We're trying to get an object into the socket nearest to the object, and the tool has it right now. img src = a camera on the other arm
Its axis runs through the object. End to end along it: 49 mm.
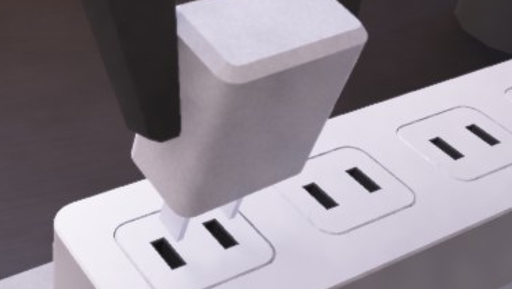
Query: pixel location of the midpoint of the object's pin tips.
[196, 219]
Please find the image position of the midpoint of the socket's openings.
[194, 243]
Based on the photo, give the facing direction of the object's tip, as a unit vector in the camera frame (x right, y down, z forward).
[-0.14, 0.65, 0.75]
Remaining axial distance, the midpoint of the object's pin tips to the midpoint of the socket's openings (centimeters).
0.66 cm
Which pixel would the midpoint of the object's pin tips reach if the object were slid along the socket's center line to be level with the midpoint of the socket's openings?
[192, 242]
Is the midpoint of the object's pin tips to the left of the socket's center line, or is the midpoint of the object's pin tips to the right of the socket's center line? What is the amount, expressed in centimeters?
left, 0.05 cm
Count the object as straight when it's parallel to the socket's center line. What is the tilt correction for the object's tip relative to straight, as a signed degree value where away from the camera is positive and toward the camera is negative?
-7°
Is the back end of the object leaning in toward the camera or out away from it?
toward
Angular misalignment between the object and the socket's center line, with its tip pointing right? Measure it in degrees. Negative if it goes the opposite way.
-6
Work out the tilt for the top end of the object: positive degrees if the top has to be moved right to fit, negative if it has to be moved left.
-6°
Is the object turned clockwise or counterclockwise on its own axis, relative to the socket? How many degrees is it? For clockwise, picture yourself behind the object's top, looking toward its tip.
counterclockwise, 2°
